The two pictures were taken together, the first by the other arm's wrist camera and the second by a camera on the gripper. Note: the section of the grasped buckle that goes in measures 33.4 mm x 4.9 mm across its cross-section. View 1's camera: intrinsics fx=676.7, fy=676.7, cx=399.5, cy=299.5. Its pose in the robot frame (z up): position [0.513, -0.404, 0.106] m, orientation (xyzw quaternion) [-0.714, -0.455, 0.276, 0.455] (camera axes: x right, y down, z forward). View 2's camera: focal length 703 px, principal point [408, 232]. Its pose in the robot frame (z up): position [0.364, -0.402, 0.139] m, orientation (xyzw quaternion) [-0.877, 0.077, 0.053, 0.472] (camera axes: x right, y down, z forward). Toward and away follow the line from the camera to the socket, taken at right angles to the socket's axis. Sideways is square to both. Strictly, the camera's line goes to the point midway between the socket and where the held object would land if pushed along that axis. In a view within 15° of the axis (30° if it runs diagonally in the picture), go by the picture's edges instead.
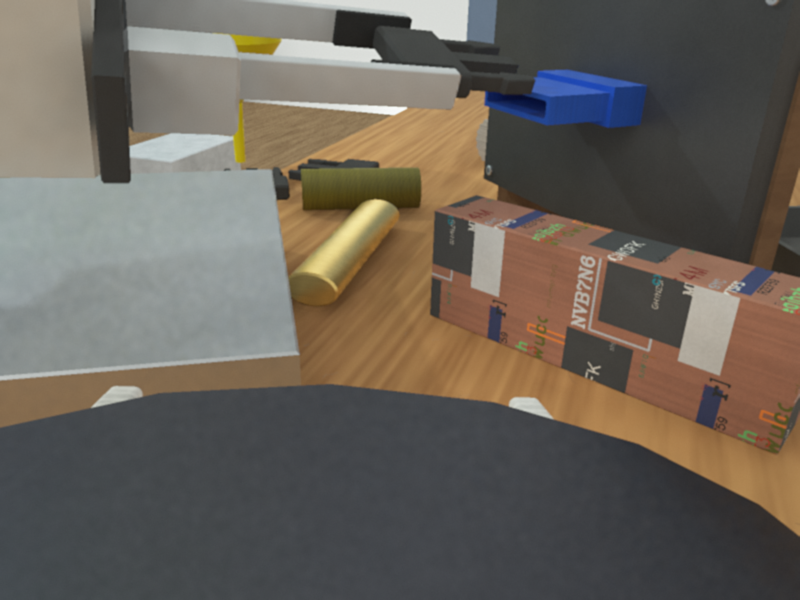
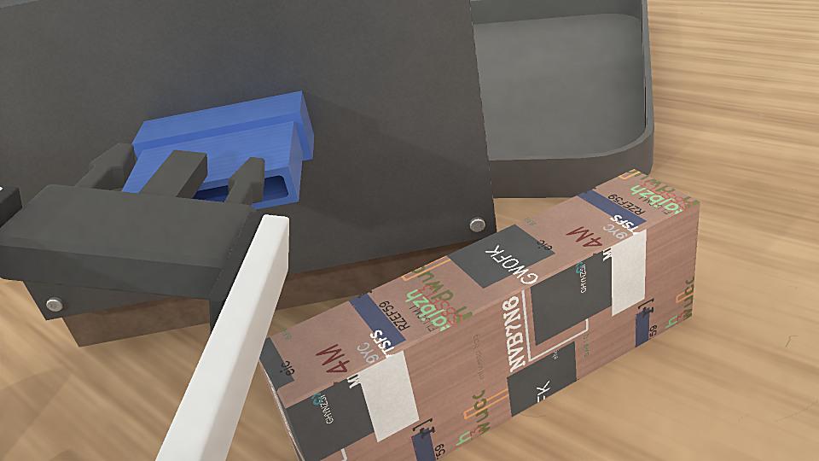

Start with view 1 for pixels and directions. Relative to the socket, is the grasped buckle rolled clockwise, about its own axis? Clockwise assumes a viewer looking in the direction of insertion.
Yes

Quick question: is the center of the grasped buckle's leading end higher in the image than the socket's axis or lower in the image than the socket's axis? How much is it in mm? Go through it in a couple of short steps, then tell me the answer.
Leading end at [513, 68], socket at [514, 101]
Gap along the axis ≈ 2.0 mm
Pushed straight in, it lands at [518, 68]
Its miss has a component of 33.2 px up in the image
Scale that way ≈ 3.17 px/mm
Offset = 33.2 / 3.17 = 10.5 mm
So: 10.5 mm higher

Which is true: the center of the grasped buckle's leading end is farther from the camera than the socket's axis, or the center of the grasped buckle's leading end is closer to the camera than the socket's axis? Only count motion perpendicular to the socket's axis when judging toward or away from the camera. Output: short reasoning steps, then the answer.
View 1: leading end at [513, 68], socket at [514, 101]
View 2: leading end at [191, 161], socket at [209, 200]
Let g be the gap along the axis, d the offset away from view 1's camera, and s the offset downward in view 1
s ≈ -10.5 mm
In view 1 it looks 0.4 mm out along the axis: 0.82 g + 0.57 d + 0.02 s = 0.4
In view 2 it looks -5.5 mm across the axis (right is positive): -0.75 d + 0.66 s = -5.5
Solving: g = 2.1 mm, d = -1.9 mm
So: Closer

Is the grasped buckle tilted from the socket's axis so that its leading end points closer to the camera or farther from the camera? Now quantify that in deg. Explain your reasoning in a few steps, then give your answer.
If it were straight, the grasped buckle would be seen about 55° from end-on
It's seen about 60° from end-on
Its back end leans 60 - 55 = 5° farther from the camera, so its leading end points closer to the camera
So: 5° closer
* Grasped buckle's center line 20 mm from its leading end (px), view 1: [457, 63]
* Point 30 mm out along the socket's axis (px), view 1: [435, 106]
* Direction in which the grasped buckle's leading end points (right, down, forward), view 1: [0.93, -0.05, 0.35]
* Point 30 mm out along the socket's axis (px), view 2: [184, 284]
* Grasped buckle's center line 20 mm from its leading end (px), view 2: [159, 205]
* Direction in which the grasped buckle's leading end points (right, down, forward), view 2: [0.03, -0.49, 0.87]
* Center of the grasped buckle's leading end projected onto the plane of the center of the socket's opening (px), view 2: [193, 157]

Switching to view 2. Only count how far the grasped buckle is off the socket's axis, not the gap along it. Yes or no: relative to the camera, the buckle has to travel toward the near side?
No

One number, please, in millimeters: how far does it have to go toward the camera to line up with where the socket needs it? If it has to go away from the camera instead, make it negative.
-8.9 mm

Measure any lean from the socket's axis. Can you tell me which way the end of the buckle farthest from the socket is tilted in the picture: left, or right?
Left

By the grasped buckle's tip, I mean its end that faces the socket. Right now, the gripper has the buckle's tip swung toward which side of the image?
Right
